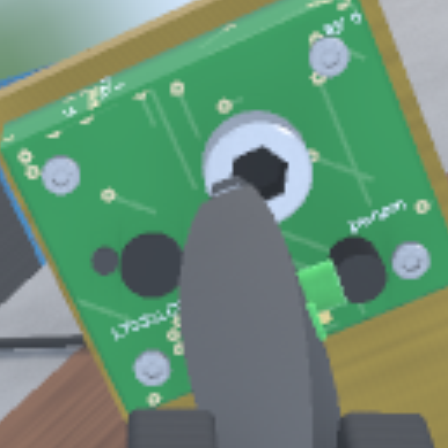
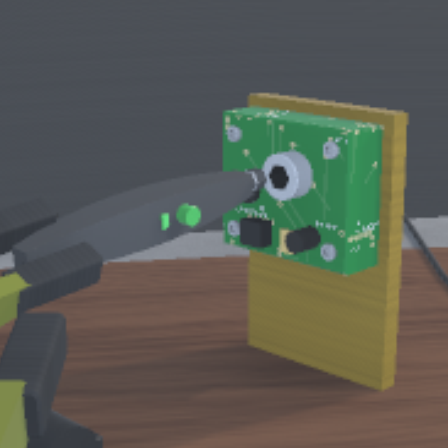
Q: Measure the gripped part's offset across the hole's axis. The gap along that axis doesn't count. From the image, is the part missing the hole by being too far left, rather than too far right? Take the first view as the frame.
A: Yes
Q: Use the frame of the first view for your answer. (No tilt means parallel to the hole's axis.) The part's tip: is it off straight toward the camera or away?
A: Toward, by 5.5°.
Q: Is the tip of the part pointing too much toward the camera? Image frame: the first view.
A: Yes
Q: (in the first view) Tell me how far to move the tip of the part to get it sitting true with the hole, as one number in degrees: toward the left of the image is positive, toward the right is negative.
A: 1.8°
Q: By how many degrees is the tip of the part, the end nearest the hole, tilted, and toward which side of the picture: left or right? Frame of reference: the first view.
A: 1.8° to the right
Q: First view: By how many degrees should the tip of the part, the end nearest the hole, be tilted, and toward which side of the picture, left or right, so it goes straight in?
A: 1.8° to the left
